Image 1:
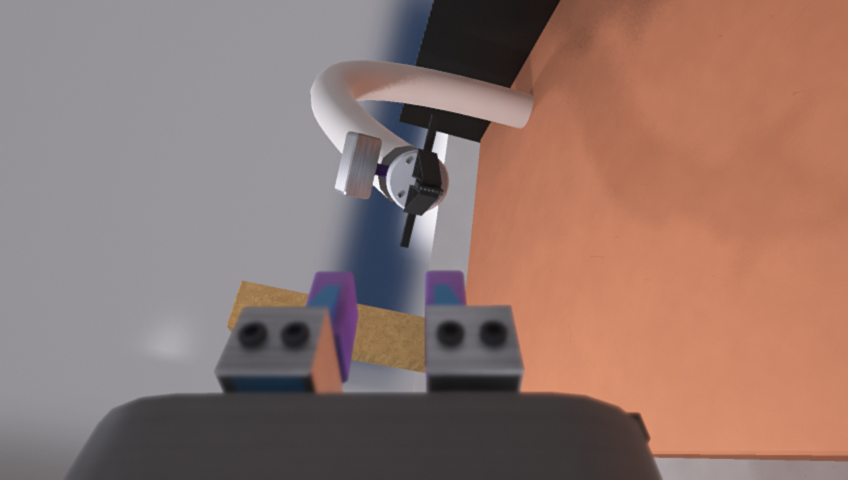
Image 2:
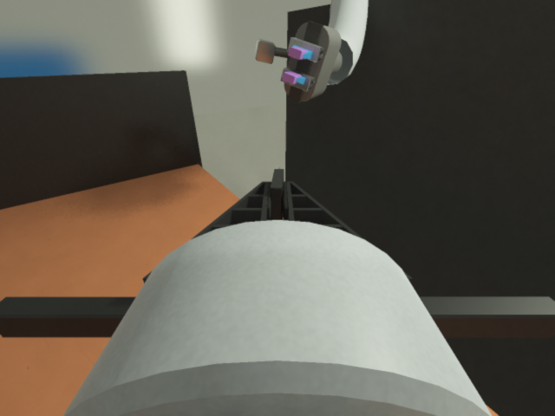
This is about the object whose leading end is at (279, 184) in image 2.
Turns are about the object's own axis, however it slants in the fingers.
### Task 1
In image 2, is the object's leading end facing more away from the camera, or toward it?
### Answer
Away
